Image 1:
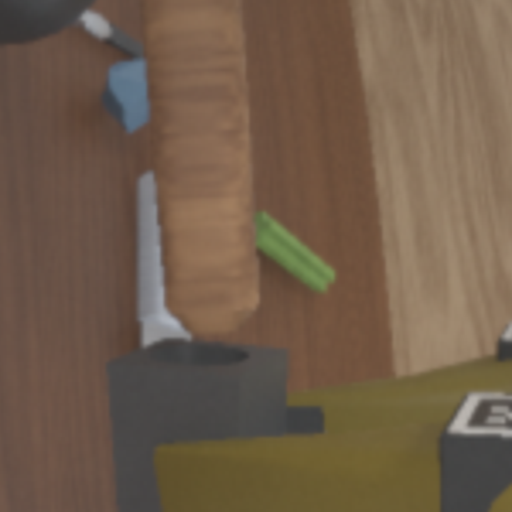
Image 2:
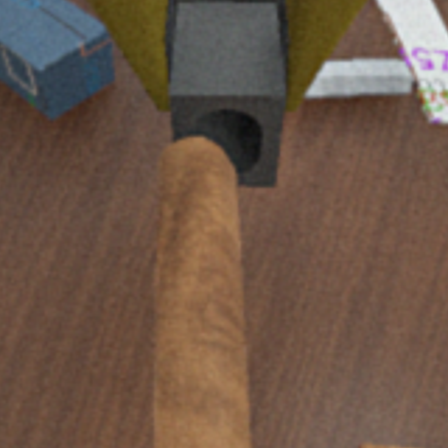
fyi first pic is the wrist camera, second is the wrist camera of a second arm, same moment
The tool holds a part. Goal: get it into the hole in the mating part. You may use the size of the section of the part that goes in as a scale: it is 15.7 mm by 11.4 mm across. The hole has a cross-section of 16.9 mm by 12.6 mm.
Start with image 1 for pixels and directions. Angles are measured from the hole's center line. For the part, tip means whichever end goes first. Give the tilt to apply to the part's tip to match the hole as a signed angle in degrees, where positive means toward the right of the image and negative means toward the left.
-2°
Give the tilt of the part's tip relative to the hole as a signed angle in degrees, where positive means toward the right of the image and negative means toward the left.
+2°
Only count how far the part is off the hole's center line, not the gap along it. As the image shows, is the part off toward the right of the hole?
Yes
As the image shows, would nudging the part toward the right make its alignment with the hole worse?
Yes
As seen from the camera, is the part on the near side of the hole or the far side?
far
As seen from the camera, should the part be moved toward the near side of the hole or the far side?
near
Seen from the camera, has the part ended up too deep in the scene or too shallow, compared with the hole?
Too deep
